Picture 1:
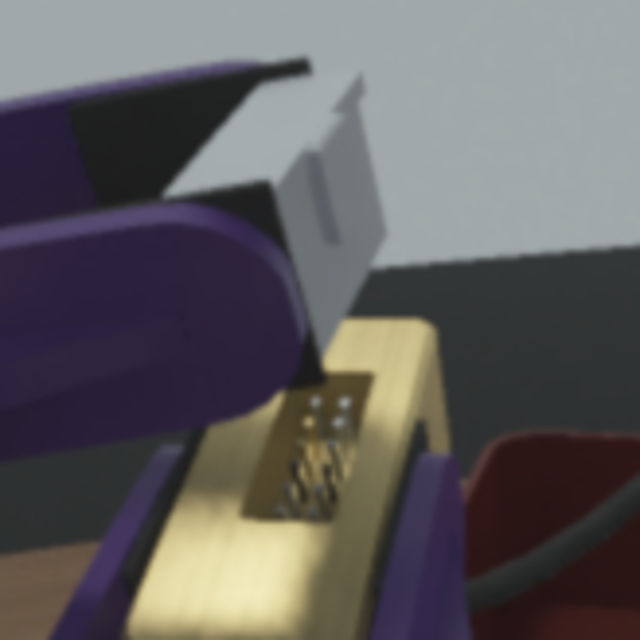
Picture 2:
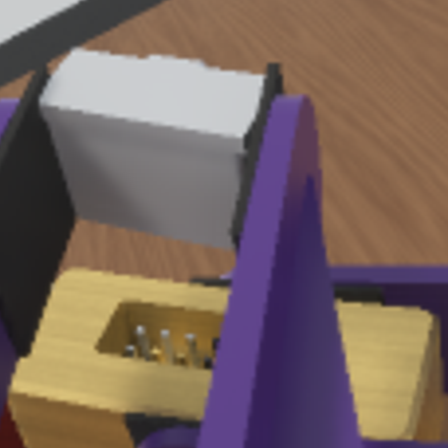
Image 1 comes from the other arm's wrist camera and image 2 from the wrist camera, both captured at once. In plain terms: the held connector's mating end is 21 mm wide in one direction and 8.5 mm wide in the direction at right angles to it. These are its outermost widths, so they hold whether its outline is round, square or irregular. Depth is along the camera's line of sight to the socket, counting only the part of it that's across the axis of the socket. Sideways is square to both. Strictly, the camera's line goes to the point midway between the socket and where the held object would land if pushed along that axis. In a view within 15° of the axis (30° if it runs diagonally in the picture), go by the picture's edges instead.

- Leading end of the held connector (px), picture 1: (309, 299)
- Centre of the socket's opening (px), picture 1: (310, 441)
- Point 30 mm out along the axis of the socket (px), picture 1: (251, 146)
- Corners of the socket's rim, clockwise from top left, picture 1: (292, 370), (377, 370), (334, 525), (235, 521)
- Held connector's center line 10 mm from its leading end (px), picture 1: (280, 195)
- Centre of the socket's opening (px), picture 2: (196, 337)
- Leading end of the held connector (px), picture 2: (180, 210)
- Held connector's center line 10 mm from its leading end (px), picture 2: (162, 135)
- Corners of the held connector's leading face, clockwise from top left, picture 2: (110, 167), (290, 199), (260, 257), (74, 219)
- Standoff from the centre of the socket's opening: 16 mm
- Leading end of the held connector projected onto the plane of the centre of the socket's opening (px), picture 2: (204, 321)
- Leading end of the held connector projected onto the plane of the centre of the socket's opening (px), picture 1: (338, 442)

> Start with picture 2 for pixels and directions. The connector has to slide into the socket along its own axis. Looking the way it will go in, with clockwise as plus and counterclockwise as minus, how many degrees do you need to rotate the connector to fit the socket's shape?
-5.6°

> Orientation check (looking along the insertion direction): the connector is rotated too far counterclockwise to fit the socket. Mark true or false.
False

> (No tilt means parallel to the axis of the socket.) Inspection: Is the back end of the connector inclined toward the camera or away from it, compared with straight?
The back end is inclined 4.6° toward the camera.

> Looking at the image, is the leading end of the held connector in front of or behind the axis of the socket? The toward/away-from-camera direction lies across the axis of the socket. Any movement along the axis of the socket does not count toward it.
Behind

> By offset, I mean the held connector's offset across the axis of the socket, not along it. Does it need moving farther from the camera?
No.

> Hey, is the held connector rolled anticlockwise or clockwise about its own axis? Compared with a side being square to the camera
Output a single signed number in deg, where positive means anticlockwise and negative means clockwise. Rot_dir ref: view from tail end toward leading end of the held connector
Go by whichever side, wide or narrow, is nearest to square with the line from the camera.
-34.0

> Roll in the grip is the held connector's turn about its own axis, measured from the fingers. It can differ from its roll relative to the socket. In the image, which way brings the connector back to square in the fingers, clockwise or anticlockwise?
anticlockwise

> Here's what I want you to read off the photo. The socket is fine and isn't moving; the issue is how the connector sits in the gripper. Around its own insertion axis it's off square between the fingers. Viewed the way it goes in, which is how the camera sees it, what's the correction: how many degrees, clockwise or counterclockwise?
13.7 degrees counterclockwise

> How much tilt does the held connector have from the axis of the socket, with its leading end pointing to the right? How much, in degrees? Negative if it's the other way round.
2.2

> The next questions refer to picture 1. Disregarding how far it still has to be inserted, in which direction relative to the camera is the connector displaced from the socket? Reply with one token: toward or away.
toward

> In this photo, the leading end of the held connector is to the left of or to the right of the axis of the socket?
Right

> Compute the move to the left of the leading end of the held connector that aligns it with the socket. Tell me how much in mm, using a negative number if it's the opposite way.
2
